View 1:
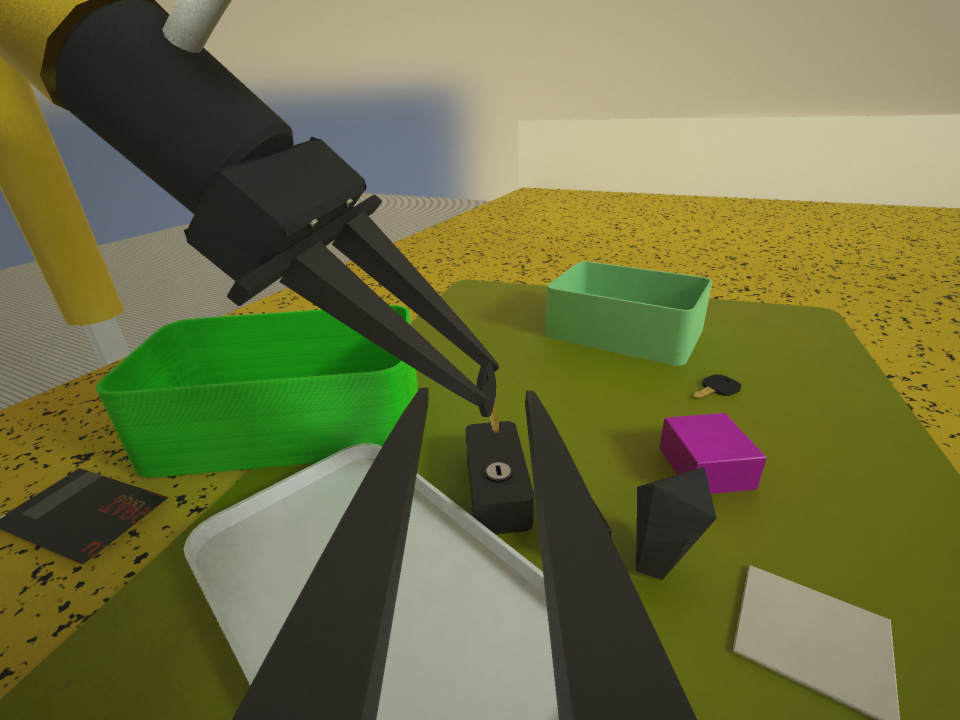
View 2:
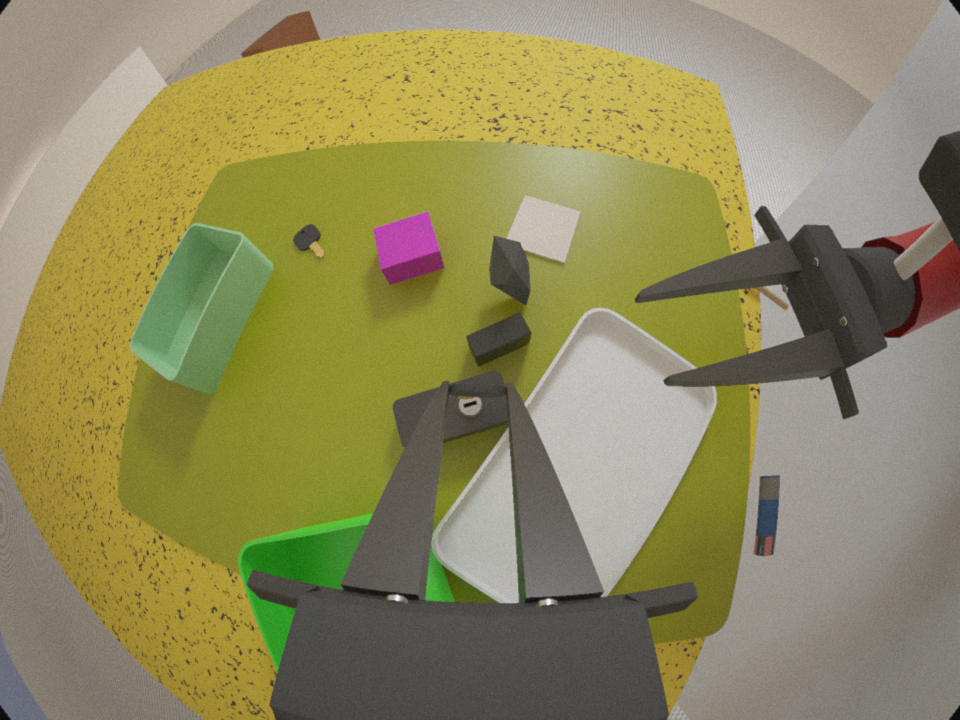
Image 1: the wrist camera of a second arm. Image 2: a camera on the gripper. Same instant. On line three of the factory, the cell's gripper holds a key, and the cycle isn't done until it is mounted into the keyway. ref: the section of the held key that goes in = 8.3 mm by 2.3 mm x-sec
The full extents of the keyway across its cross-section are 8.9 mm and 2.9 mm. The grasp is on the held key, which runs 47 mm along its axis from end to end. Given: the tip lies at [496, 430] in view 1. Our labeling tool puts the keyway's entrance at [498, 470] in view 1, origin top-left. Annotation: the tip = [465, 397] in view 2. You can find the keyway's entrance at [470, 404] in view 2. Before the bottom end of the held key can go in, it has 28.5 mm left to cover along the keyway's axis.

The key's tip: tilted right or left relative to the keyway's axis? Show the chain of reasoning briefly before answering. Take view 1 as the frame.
Tip at [496, 430]
30 mm back along its center line: [488, 394]
If it were straight, that would be at [495, 385]
The difference has a component of 7.5 px left
At about 1.88 px/mm, that's 7.5 / 1.88 = 4.0 mm
Its top leans asin(4.0 / 30) = 8° that way, so its tip points right
Answer: right
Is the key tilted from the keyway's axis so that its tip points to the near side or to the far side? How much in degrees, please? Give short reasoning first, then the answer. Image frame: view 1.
If it were straight, the key would be seen about 53° from end-on
It's seen about 40° from end-on
Its top leans 53 - 40 = 13° to the near side, so its tip points to the far side
Answer: far side, 13°
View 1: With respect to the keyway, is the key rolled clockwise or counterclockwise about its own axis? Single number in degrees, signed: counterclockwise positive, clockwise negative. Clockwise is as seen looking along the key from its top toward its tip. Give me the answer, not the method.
-18
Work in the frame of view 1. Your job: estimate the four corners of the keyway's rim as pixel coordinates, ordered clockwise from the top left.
[495, 465], [500, 465], [502, 475], [497, 475]
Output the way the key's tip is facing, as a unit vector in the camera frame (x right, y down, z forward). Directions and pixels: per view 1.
[0.17, 0.73, 0.66]
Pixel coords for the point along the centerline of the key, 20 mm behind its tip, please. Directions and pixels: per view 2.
[471, 394]
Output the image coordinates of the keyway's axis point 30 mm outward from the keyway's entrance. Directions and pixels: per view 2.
[466, 395]
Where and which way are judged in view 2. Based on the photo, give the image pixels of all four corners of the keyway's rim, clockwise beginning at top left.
[462, 404], [476, 400], [477, 404], [464, 408]
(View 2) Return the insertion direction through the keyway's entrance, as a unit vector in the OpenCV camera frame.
[0.05, 0.28, 0.96]
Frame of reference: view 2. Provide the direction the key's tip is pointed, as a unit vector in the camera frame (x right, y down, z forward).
[-0.20, 0.19, 0.96]
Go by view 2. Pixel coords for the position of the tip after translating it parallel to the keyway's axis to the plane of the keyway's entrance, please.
[469, 405]
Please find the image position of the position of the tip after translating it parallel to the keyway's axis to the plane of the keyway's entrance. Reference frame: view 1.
[497, 469]
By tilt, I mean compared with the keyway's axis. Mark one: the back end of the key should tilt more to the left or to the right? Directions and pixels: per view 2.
left
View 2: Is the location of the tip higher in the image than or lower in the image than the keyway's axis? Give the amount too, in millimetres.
lower, 0.7 mm
